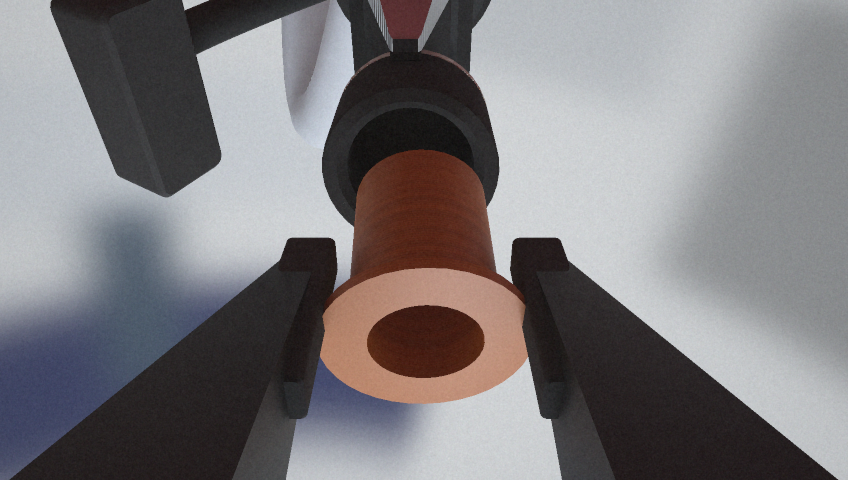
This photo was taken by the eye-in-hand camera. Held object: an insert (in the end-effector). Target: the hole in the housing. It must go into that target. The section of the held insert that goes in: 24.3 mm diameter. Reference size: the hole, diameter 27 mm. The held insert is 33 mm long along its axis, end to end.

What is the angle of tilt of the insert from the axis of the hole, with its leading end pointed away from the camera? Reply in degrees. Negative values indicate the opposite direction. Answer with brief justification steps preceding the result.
Leading end at (420, 202)
30 mm back along its center line: (425, 326)
If it were straight, that would be at (419, 299)
The difference has a component of 29.2 px further from the camera
At about 5.15 px/mm, that's 29.2 / 5.15 = 5.7 mm
Its rear end leans asin(5.7 / 30) = 11° that way, so its leading end points nearer to the camera
Answer: -11
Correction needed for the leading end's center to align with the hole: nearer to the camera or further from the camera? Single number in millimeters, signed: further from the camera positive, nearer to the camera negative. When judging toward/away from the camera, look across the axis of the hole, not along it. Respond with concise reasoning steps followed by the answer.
Leading end at (420, 202), hole at (410, 172)
Gap along the axis ≈ 14.1 mm
Pushed straight in, it lands at (421, 170)
Its miss has a component of 2.6 px nearer to the camera
Scale that way ≈ 4.31 px/mm
Offset = 2.6 / 4.31 = 0.6 mm
Answer: 0.6
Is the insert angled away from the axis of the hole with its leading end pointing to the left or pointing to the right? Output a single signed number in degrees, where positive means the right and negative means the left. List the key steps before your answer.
Leading end at (420, 202)
30 mm back along its center line: (425, 326)
If it were straight, that would be at (419, 299)
The difference has a component of 6.5 px to the right
At about 6.57 px/mm, that's 6.5 / 6.57 = 1.0 mm
Its rear end leans asin(1.0 / 30) = 2° that way, so its leading end points to the left
Answer: -2
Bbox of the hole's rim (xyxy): [346, 111, 474, 227]
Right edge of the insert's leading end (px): (484, 202)
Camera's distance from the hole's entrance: 13.1 cm
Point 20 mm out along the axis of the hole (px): (408, 220)
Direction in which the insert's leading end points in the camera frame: [-0.03, -0.68, 0.73]
